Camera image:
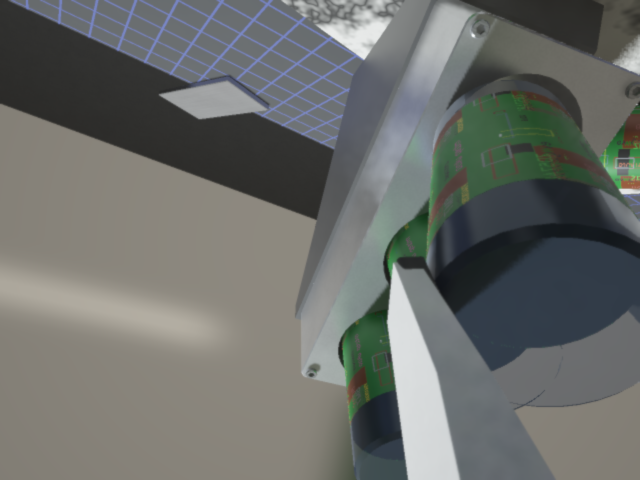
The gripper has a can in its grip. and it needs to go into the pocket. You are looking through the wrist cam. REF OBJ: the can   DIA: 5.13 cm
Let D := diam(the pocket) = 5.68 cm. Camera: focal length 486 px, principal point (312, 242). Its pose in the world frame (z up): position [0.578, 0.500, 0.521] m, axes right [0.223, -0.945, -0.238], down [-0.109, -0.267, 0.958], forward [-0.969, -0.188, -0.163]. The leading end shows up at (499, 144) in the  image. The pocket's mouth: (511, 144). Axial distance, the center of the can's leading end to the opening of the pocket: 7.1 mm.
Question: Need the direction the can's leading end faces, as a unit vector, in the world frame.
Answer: [-0.68, -0.22, -0.69]
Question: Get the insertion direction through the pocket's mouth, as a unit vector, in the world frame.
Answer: [-0.76, 0.00, -0.65]
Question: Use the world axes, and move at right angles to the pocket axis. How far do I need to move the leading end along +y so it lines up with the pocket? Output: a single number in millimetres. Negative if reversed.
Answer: -8
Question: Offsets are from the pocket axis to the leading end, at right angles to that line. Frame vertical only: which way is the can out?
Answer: Toward the top
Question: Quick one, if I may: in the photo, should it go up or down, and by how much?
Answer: Down, 3 mm
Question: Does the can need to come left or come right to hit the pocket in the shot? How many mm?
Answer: Right, 8 mm
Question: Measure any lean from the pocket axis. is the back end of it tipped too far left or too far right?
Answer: left
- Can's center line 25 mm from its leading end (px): (506, 170)
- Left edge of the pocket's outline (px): (442, 144)
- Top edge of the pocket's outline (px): (527, 73)
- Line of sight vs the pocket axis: 31°
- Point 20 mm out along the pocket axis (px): (530, 163)
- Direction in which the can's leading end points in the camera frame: [0.22, -0.53, 0.82]
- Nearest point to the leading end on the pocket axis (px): (517, 150)
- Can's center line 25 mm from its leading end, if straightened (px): (523, 170)
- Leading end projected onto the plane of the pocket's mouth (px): (493, 138)
